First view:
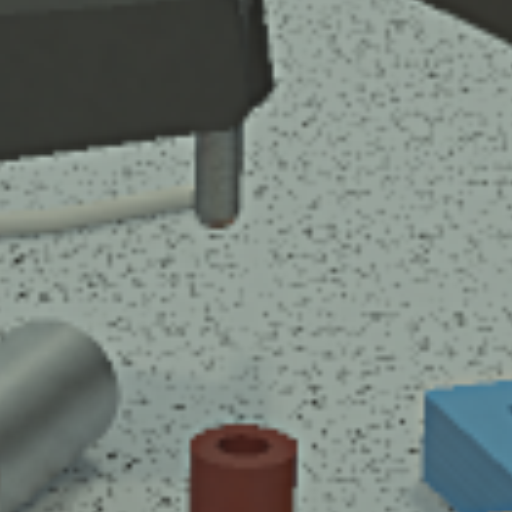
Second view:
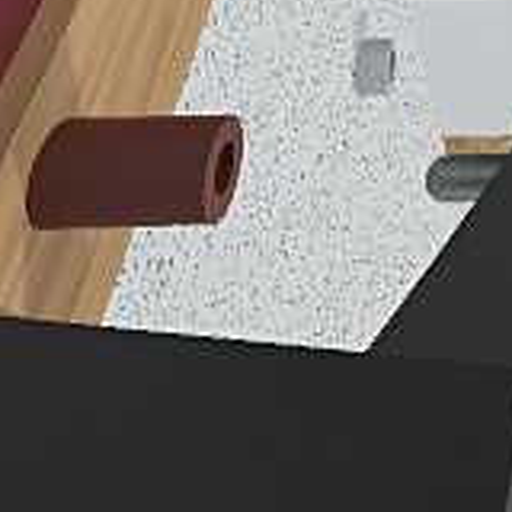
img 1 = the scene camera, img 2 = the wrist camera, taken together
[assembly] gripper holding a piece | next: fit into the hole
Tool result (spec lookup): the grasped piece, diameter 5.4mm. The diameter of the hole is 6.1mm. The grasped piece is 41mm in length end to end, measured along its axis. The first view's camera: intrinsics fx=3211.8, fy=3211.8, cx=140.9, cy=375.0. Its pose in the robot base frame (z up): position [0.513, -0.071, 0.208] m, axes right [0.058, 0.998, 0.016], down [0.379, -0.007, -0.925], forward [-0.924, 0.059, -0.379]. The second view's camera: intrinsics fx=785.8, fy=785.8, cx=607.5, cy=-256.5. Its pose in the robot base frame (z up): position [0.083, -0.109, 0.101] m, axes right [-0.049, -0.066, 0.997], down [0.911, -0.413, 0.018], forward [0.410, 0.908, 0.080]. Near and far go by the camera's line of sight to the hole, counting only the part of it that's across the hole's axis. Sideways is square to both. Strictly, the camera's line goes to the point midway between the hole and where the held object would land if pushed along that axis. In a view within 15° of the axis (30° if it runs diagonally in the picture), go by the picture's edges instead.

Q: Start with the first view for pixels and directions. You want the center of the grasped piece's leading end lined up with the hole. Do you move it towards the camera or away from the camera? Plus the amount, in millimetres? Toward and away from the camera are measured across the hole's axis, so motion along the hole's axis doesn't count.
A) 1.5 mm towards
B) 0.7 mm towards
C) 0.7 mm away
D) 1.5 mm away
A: A
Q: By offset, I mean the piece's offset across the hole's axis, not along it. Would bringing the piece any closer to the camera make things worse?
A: No
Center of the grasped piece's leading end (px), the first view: (216, 228)
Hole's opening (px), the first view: (243, 445)
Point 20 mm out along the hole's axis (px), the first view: (248, 282)
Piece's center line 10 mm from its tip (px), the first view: (219, 143)
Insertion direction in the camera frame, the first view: [-0.02, 0.93, 0.38]
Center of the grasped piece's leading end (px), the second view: (425, 179)
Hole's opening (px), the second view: (224, 168)
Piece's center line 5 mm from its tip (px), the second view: (466, 177)
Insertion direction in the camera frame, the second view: [-1.00, -0.02, -0.08]
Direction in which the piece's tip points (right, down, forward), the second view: [-1.00, -0.02, -0.10]
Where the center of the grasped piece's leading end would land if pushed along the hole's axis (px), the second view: (211, 184)
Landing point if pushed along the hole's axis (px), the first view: (210, 439)
